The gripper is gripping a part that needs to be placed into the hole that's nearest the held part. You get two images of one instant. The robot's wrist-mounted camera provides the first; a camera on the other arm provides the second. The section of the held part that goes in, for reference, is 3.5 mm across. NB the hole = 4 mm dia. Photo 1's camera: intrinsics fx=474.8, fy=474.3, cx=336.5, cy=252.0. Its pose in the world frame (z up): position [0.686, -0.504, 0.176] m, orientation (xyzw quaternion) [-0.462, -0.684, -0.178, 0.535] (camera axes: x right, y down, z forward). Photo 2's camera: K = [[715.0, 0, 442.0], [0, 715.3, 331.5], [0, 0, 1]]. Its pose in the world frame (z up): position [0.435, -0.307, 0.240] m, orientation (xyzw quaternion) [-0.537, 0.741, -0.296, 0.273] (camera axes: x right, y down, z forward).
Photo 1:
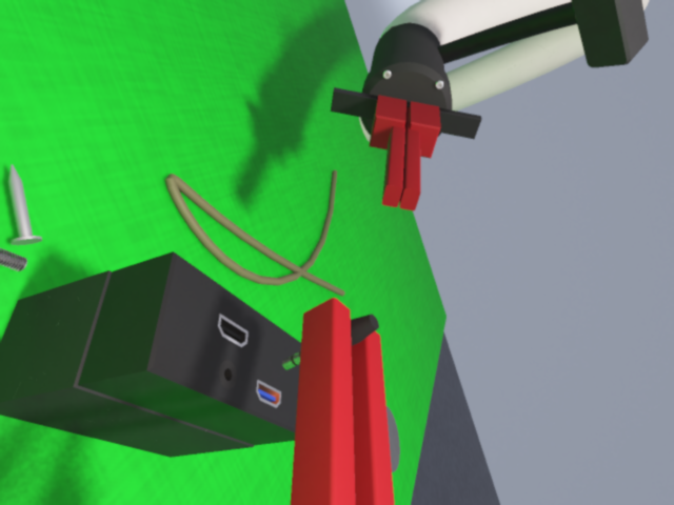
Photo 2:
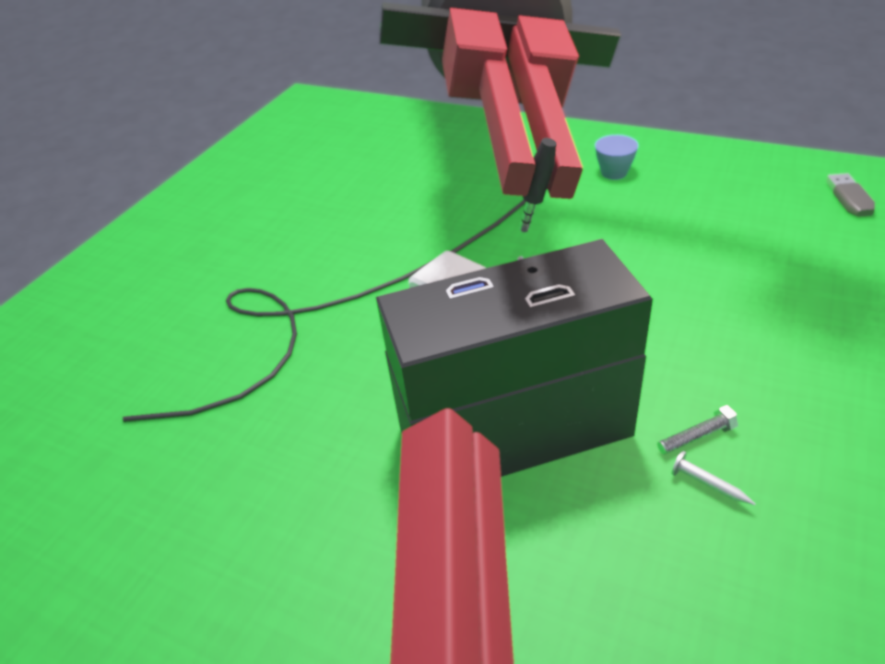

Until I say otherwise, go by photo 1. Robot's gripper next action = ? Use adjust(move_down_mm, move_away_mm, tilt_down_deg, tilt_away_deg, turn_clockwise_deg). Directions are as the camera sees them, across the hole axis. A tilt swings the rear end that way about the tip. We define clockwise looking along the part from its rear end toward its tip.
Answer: adjust(-0.5, -3.9, 12, 7, 0)
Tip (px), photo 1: (284,365)
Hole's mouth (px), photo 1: (228,374)
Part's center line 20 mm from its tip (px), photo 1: (333,341)
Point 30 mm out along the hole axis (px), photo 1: (307,359)
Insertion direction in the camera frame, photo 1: [-0.90, 0.25, 0.36]
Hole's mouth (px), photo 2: (532,270)
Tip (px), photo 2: (523,230)
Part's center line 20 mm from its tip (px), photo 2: (537,182)
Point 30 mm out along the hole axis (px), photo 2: (532,200)
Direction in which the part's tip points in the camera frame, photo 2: [-0.15, 0.67, 0.73]
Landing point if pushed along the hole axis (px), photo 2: (523,274)
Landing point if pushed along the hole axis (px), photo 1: (235,374)
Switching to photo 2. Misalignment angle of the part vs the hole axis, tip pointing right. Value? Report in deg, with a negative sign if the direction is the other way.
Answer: -14
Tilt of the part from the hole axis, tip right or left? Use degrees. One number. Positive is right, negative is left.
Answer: -14
